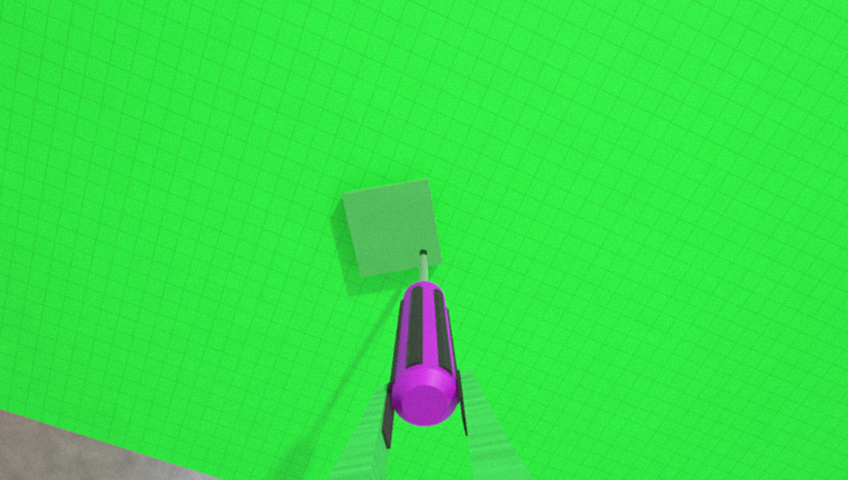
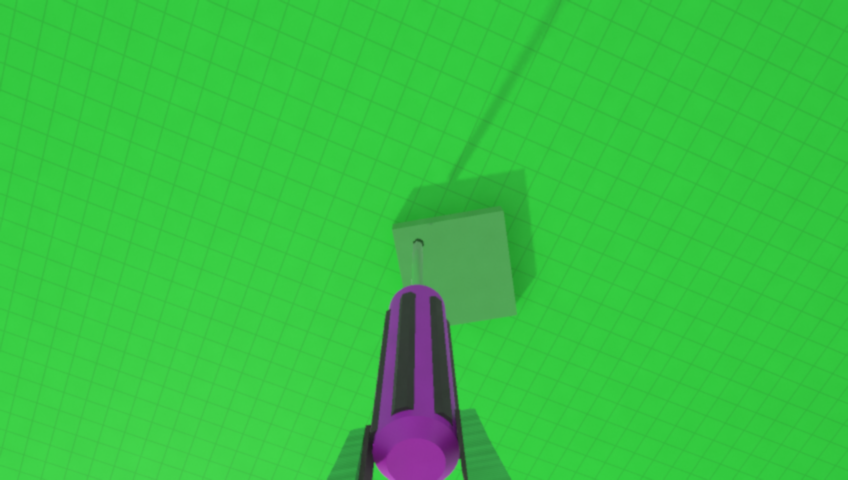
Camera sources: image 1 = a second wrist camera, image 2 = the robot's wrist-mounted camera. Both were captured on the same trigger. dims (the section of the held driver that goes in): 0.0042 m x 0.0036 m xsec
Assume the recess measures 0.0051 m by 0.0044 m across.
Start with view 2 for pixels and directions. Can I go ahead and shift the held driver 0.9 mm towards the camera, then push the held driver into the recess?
Not yet. That move goes the wrong way. Move the held driver 0.9 mm away from the camera. Then push it straight in.
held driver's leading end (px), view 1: [423, 257]
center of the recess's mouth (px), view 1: [422, 253]
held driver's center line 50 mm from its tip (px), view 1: [423, 290]
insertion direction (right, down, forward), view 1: [0.00, -0.28, 0.96]
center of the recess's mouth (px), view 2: [418, 243]
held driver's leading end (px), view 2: [417, 245]
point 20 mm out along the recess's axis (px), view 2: [418, 258]
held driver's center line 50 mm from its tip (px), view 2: [417, 294]
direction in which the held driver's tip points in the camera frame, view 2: [0.01, -0.32, 0.95]
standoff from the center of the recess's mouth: 5.1 mm
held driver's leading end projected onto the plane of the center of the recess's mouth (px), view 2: [417, 241]
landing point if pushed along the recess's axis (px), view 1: [423, 254]
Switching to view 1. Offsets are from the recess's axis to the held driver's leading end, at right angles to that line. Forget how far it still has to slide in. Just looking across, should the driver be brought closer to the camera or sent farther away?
closer
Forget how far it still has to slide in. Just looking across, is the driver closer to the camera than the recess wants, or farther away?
farther away
